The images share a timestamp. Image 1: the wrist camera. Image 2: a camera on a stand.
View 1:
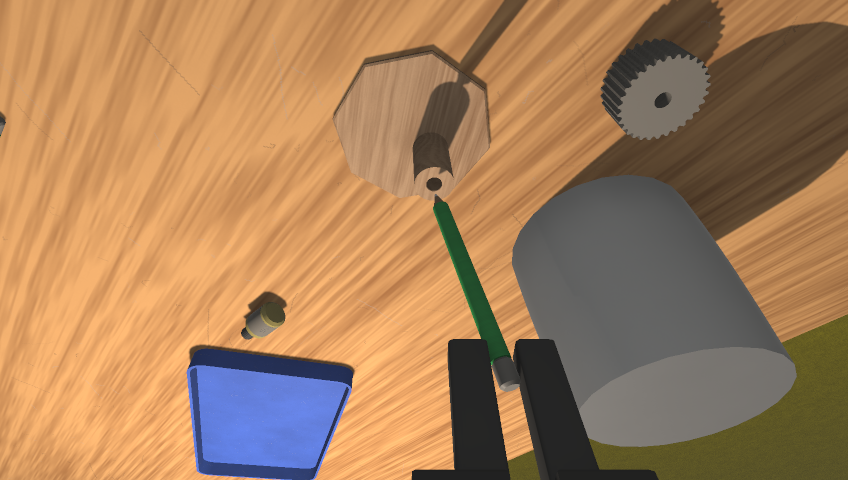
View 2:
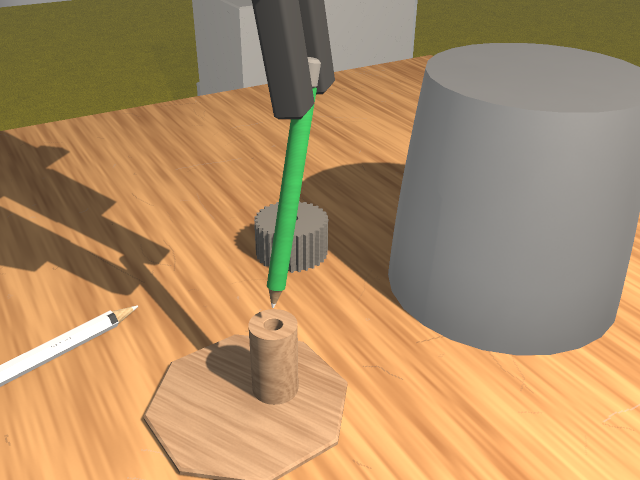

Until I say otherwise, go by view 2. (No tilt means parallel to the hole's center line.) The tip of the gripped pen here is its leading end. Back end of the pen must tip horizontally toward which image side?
Left
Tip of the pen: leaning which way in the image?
Left
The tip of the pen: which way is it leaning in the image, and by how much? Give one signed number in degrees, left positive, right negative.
9°
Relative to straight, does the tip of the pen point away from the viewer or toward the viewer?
toward
